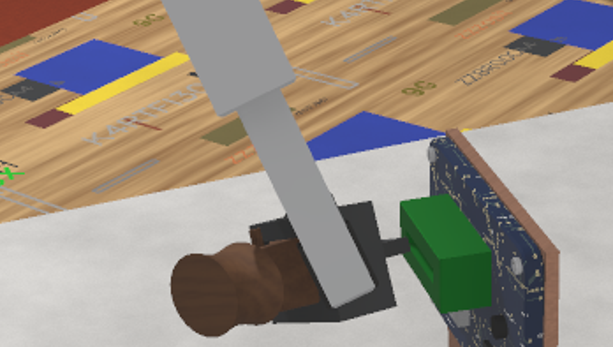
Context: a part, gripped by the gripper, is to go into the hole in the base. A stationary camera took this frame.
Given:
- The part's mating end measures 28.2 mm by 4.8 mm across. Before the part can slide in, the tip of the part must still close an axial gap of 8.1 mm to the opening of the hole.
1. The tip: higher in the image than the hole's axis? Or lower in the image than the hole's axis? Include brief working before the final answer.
Tip at (390, 246), hole at (419, 256)
Gap along the axis ≈ 8.1 mm
Pushed straight in, it lands at (415, 242)
Its miss has a component of 14.5 px up in the image
Scale that way ≈ 3.18 px/mm
Offset = 14.5 / 3.18 = 4.6 mm
So: higher
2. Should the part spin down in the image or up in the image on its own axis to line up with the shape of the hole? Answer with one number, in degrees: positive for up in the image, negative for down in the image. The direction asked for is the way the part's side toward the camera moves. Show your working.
Across its tip, its midline runs from (388, 239) to (392, 253)
Matched to the hole, that would run from (390, 239) to (390, 252)
So it's rolled about 27° up in the image
So: -27
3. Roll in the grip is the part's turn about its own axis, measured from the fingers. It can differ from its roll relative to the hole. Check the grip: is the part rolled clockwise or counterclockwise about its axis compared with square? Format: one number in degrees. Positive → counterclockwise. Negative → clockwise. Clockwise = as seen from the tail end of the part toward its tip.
7
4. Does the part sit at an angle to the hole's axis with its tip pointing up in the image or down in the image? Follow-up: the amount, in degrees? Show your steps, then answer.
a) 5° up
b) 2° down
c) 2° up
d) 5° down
Tip at (390, 246)
50 mm back along its center line: (246, 283)
If it were straight, that would be at (235, 270)
The difference has a component of 15.3 px down in the image
At about 3.24 px/mm, that's 15.3 / 3.24 = 4.7 mm
Its tail end leans asin(4.7 / 50) = 5° that way, so its tip points up in the image
So: a
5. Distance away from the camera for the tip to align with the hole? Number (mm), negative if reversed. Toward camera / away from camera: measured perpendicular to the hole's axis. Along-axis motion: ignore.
-2.1
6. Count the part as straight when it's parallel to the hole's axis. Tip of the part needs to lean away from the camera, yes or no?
No
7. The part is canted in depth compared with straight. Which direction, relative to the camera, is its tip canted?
Away from the camera
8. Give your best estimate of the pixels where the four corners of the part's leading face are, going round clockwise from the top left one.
(370, 241), (407, 236), (410, 251), (374, 254)
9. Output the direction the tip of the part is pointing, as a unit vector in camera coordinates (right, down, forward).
[0.91, -0.23, 0.33]
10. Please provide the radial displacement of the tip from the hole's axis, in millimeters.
5.0 mm
